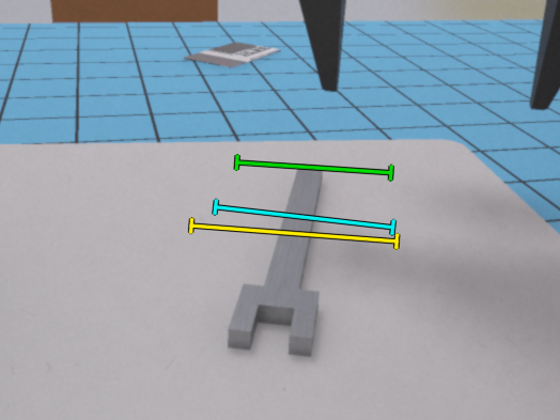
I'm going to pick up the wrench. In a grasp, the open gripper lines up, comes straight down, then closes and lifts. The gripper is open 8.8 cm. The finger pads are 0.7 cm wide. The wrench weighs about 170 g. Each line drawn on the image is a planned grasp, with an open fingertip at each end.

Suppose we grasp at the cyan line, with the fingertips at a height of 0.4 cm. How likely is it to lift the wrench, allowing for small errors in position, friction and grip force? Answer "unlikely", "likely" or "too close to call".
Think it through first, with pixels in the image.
Open fingertips: (215, 207) and (392, 227)
Way in: clear.
The fingers overlap it by 0.4 cm from their tips.
Width at the pads: 1.3 cm
Once gripped, the pads press on it head-on.
Weight: about 170 g
Center of mass: (292, 245), 3.0 cm horizontally from the middle of where it's gripped
The pads can hold that.
Answer: likely
